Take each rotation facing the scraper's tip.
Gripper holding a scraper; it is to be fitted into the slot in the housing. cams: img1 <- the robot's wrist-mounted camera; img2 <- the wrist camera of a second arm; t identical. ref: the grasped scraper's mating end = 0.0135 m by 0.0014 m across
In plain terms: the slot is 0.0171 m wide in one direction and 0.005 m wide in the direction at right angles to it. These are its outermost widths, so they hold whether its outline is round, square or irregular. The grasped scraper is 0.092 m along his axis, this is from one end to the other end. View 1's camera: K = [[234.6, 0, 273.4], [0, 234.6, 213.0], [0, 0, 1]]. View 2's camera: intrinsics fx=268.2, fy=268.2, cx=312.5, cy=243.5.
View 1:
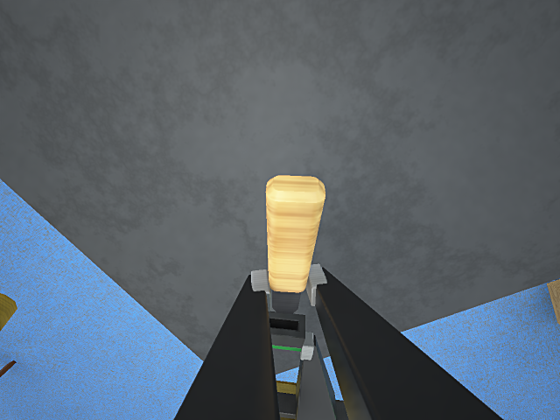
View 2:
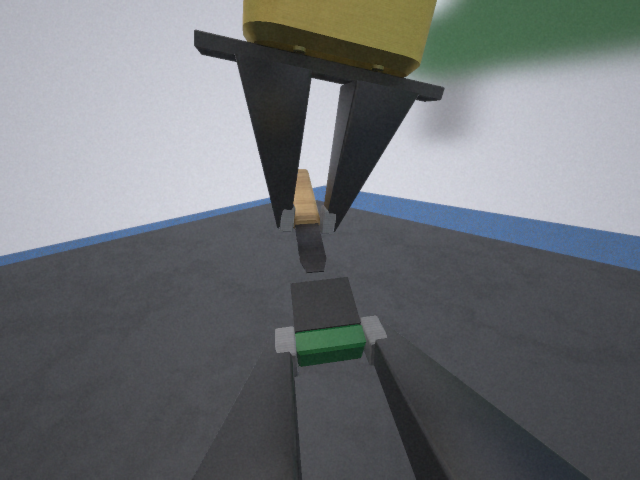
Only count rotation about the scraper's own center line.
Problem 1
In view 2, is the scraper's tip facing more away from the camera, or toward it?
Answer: toward

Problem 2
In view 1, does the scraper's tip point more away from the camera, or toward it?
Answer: away

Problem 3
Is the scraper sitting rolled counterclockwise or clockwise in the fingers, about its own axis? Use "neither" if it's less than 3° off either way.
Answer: counterclockwise

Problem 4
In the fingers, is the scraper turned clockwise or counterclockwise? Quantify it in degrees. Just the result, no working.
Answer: 10° counterclockwise
